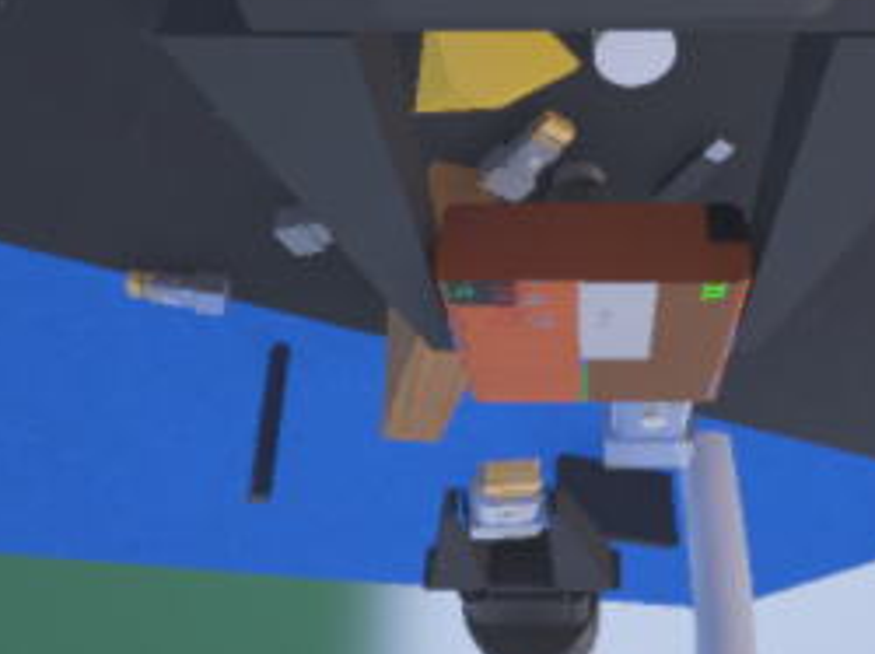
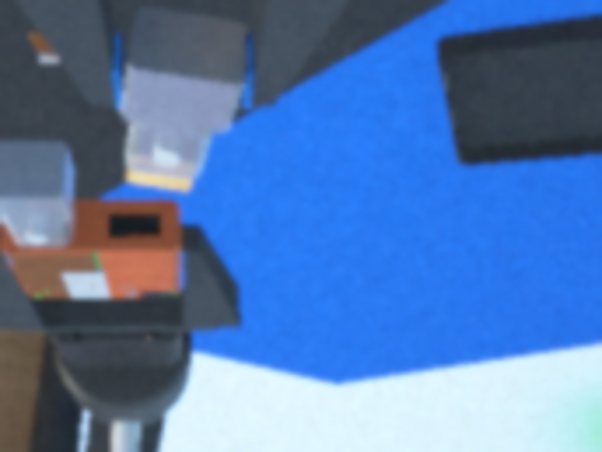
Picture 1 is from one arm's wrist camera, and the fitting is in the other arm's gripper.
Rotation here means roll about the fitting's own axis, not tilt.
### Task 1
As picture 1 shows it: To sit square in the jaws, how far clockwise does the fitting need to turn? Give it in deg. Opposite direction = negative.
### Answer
6

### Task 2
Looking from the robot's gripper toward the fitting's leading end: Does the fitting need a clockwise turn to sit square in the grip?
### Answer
no
